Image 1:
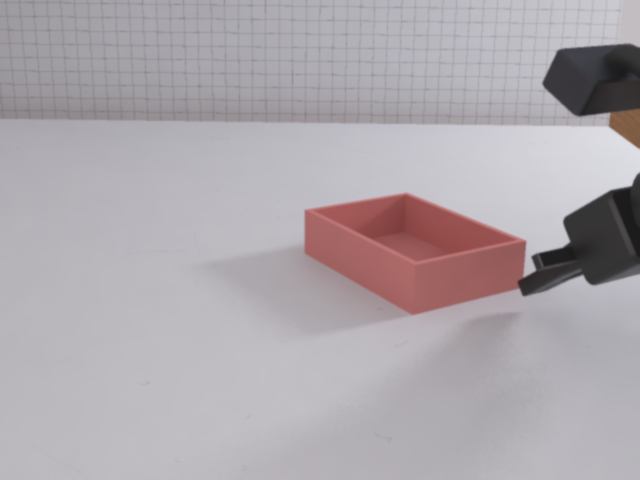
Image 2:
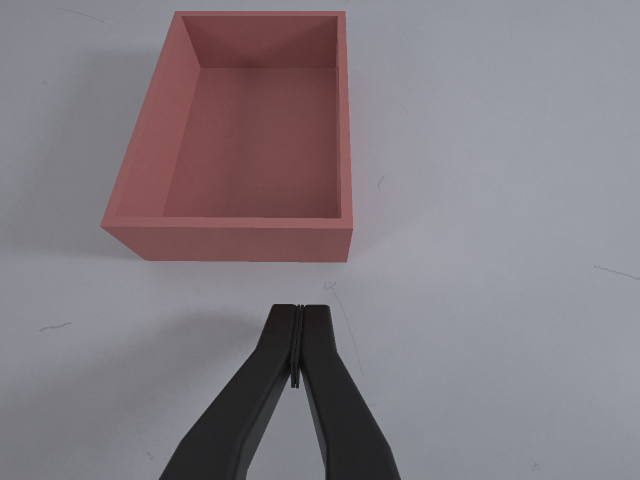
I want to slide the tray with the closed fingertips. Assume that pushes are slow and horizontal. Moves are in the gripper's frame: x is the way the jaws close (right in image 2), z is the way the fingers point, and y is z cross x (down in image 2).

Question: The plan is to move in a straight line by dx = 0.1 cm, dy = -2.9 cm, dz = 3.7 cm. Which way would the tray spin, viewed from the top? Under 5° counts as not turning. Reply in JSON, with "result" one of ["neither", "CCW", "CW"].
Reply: {"result": "CCW"}
